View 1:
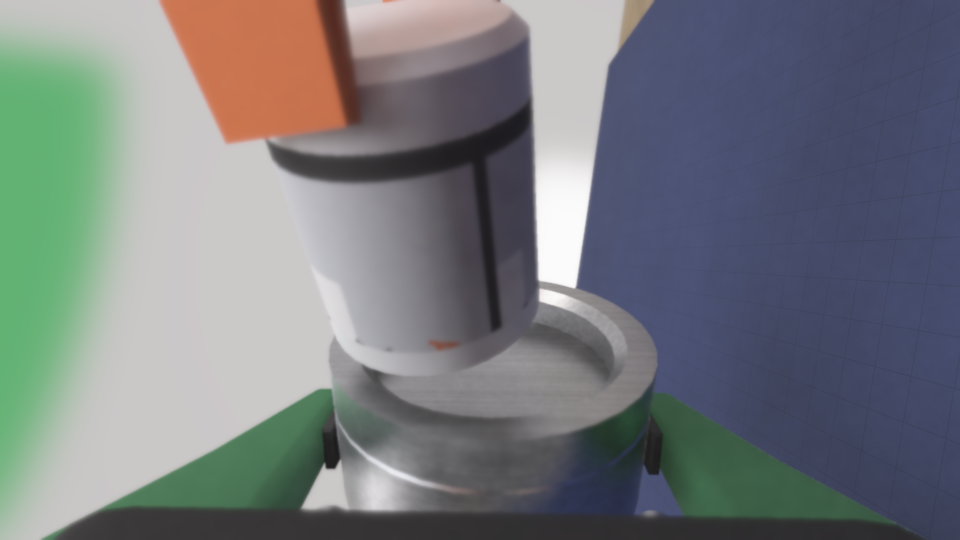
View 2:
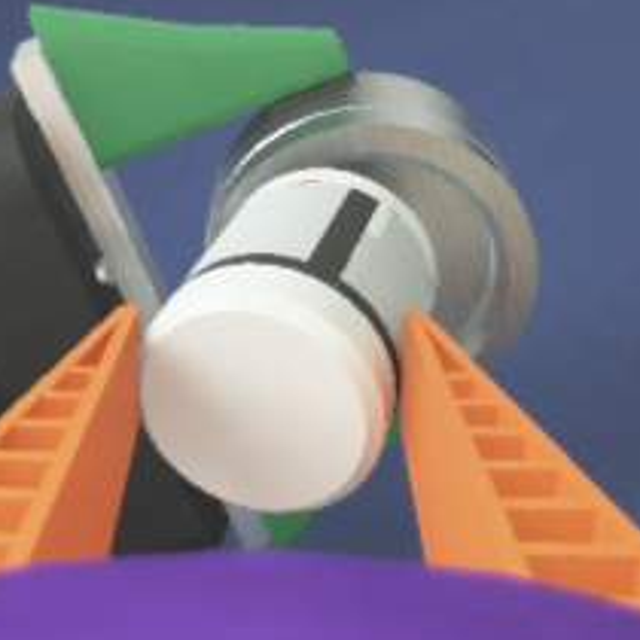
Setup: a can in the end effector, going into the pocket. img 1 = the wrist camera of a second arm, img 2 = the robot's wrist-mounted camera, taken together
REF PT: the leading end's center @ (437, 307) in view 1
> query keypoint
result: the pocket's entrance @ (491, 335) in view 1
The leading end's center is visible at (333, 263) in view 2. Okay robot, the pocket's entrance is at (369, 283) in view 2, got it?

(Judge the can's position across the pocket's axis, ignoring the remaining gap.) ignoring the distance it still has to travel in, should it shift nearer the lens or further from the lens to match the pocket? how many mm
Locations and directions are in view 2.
further from the lens, 8 mm
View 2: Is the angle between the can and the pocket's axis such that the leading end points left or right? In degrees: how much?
right, 16.0°
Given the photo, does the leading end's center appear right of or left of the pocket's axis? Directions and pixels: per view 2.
left
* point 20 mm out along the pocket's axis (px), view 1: (492, 228)
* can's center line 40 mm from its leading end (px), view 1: (391, 61)
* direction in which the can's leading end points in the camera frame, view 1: [0.10, 0.80, 0.59]
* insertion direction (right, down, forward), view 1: [0.00, 0.93, 0.36]
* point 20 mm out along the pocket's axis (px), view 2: (378, 343)
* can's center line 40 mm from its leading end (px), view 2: (260, 396)
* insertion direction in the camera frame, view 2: [0.01, -0.46, 0.89]
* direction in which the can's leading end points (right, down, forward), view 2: [0.28, -0.44, 0.85]
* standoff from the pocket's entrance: 7 mm
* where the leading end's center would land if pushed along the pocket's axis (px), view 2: (331, 244)
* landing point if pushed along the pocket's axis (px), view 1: (439, 344)
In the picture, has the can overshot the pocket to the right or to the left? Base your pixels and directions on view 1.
It has overshot to the left.
